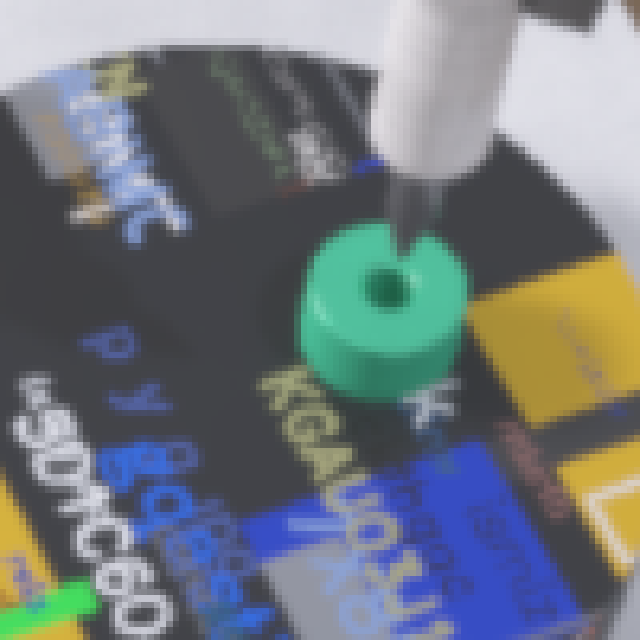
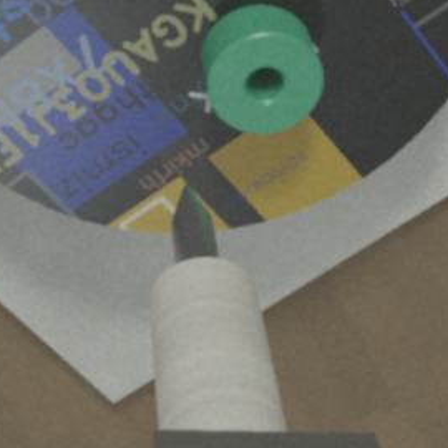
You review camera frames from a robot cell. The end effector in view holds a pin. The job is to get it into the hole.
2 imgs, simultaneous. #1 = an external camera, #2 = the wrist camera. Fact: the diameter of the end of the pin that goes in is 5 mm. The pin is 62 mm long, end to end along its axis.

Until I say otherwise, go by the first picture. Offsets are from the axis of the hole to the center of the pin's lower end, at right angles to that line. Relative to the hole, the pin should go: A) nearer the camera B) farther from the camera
B
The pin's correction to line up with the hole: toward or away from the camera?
Away
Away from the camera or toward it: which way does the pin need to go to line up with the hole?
away
